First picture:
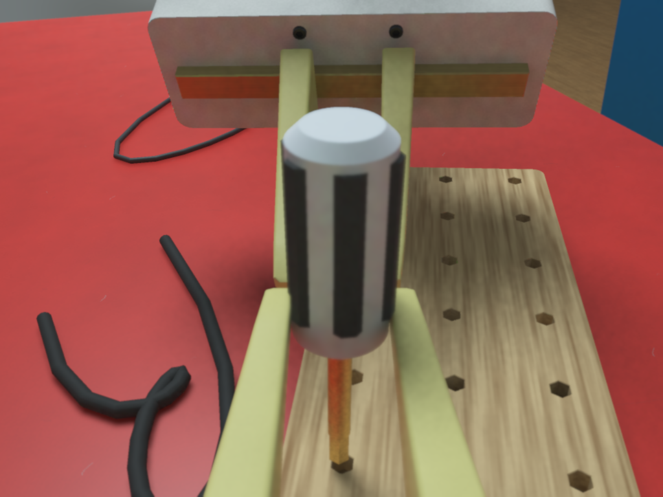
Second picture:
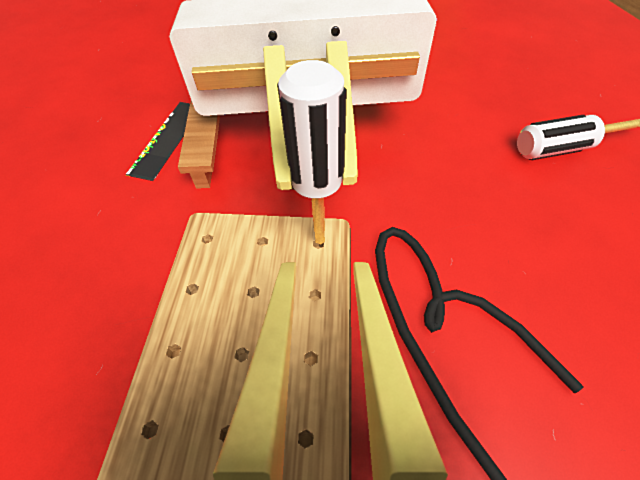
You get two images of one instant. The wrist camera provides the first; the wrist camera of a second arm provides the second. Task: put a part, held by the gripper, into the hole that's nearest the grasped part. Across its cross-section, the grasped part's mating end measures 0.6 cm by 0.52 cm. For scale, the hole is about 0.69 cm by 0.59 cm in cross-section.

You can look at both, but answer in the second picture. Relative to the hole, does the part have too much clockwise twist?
No.
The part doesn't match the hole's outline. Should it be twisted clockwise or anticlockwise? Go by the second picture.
clockwise
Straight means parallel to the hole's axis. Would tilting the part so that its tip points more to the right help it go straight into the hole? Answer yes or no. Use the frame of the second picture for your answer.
no
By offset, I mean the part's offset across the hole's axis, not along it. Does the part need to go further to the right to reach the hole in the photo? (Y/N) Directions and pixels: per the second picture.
N
